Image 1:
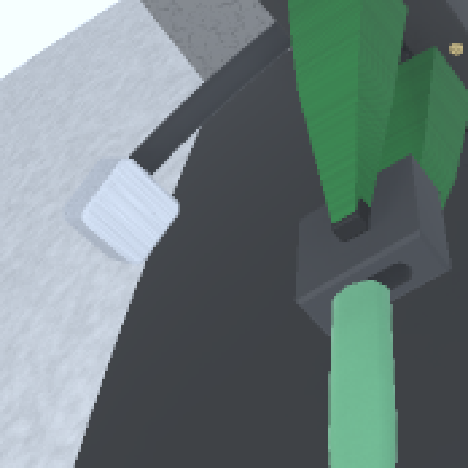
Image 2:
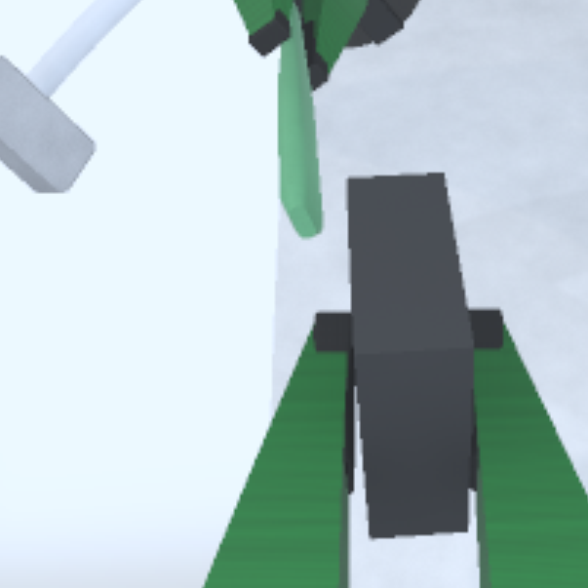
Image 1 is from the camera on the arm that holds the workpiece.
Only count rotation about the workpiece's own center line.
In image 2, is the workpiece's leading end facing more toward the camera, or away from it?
toward
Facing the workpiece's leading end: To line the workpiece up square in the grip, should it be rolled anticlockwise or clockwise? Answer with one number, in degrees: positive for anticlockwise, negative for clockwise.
17.3
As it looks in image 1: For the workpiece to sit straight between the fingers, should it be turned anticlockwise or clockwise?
clockwise
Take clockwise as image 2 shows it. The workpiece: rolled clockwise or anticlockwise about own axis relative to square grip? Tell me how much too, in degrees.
17.3° clockwise
